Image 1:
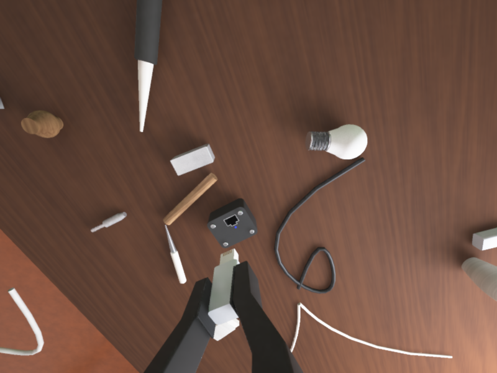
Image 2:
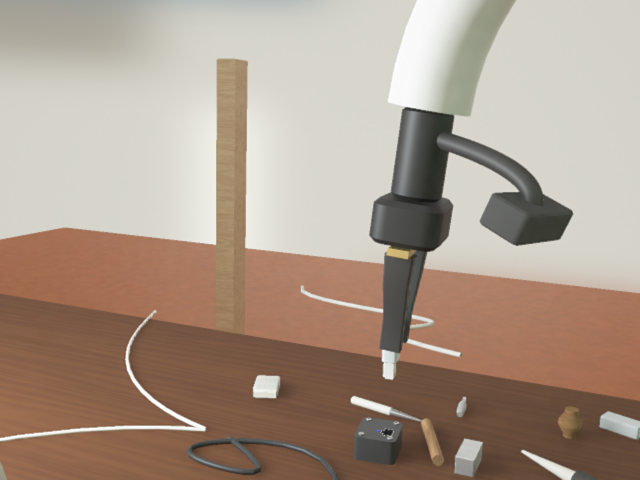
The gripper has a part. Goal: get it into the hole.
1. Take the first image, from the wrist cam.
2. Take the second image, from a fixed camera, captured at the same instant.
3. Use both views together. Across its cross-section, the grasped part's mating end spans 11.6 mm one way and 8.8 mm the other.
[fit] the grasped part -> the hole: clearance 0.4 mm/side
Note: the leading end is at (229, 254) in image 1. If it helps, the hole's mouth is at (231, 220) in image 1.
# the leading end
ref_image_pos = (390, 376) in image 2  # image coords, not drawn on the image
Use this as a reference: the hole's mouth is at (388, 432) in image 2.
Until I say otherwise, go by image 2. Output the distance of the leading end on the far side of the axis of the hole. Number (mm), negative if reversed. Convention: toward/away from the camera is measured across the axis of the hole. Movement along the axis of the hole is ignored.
0.5

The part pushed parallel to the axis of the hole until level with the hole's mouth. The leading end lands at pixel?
(387, 432)

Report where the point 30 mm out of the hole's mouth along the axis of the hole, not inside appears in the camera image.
(389, 398)

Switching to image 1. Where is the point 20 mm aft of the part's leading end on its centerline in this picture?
(228, 273)

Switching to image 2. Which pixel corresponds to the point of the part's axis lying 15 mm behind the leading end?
(391, 359)

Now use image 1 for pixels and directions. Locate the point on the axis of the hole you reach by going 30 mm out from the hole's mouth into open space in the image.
(230, 238)

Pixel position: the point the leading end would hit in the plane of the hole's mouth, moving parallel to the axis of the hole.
(231, 221)

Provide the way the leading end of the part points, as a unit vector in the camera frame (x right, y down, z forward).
[-0.04, -0.37, 0.93]
